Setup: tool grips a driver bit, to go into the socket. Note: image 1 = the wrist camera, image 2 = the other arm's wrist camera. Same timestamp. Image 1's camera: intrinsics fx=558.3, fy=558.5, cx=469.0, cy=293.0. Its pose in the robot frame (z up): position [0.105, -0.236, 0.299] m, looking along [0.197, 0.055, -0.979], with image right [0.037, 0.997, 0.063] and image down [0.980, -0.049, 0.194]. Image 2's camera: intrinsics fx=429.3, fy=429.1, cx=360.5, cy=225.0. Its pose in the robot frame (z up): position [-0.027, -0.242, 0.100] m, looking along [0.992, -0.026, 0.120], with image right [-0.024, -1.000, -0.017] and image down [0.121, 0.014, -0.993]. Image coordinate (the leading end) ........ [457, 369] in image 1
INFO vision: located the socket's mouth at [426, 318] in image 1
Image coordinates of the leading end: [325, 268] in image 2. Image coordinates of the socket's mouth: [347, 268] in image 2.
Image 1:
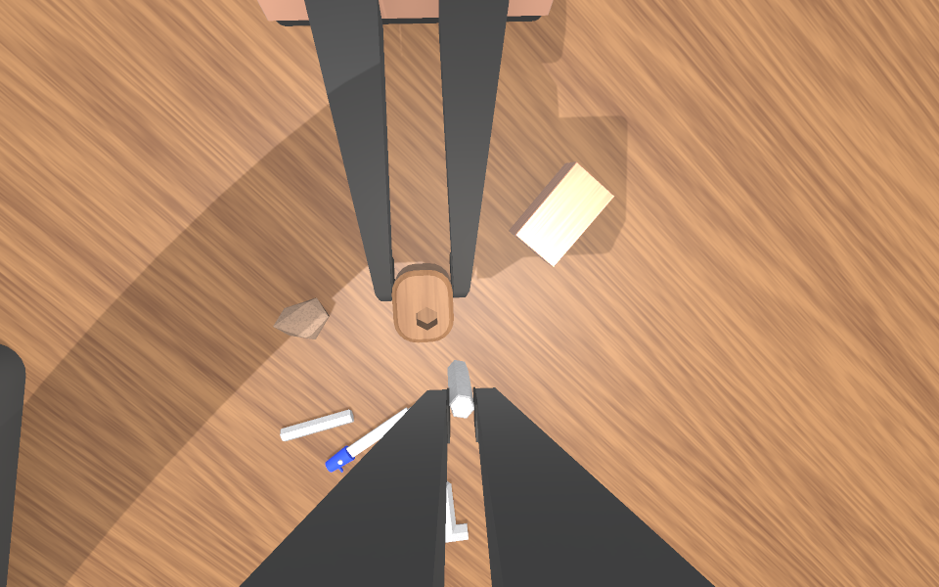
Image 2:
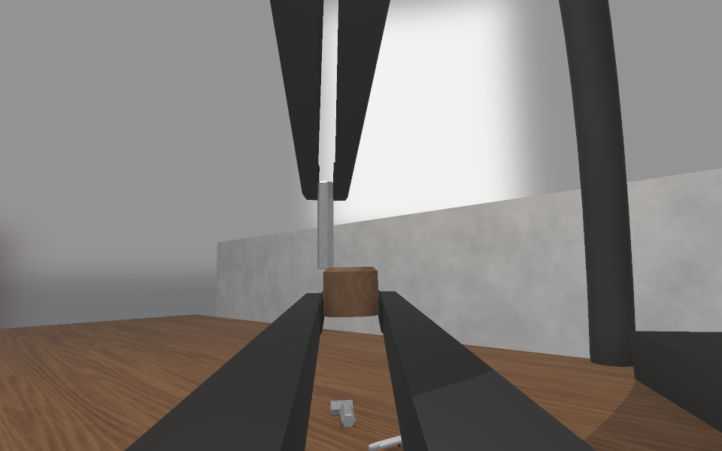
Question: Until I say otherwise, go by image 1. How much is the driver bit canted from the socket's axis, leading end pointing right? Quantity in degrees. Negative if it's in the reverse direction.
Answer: 1
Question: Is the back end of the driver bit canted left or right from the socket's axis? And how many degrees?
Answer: left, 1°
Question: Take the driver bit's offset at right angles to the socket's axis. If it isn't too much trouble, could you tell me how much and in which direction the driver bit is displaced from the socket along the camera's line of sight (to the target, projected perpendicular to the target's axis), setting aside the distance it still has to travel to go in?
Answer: 19.8 mm away from the camera
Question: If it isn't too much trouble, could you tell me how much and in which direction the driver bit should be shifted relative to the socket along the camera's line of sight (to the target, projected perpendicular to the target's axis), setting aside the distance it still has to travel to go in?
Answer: 19.8 mm toward the camera
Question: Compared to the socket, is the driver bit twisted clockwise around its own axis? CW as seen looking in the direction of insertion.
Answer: no
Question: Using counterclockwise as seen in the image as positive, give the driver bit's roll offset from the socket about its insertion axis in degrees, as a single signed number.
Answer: 17
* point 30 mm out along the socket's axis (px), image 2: [346, 197]
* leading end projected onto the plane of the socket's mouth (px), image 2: [325, 269]
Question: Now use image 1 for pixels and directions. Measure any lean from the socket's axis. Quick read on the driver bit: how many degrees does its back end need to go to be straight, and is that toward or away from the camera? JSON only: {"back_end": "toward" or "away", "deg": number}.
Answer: {"back_end": "away", "deg": 3}
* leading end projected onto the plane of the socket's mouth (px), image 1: [457, 369]
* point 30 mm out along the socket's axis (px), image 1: [426, 342]
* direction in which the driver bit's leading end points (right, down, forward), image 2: [0.01, 1.00, -0.07]
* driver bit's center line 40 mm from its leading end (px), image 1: [462, 406]
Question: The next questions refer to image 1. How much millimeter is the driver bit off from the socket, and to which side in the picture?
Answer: 9.7 mm to the right
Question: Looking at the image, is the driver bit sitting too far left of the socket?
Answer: No
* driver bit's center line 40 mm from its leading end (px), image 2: [325, 182]
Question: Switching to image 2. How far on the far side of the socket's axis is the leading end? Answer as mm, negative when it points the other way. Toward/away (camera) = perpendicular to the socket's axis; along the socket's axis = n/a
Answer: 19.9
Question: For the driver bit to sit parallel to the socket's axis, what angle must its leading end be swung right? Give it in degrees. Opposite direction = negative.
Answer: 1
